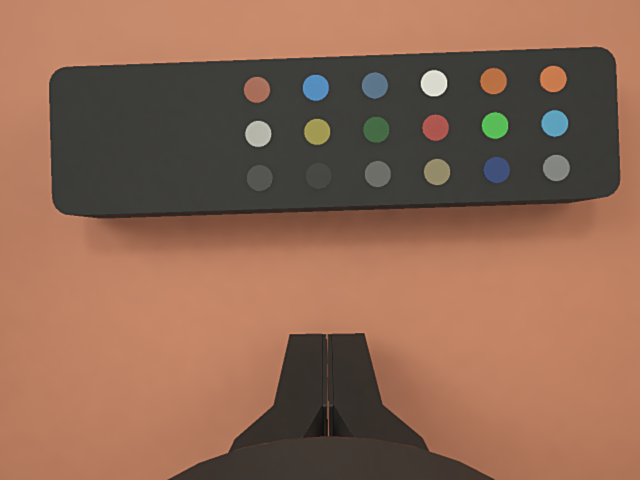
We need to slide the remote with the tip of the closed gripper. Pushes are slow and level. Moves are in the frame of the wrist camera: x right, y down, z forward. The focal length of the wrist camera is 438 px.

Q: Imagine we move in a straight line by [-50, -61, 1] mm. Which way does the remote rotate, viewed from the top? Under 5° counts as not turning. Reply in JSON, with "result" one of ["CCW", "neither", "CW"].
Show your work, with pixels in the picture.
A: The push goes from [327, 353] to [158, 147].
In the picture, it goes mostly up.
The center of mass is at [331, 138].
The push's line passes left of the center of mass.
Pushing up, left of the center of mass, turns it clockwise.
Answer: {"result": "CW"}

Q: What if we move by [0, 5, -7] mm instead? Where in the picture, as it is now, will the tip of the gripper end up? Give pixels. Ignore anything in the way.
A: [327, 377]

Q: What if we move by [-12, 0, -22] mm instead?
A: [281, 376]
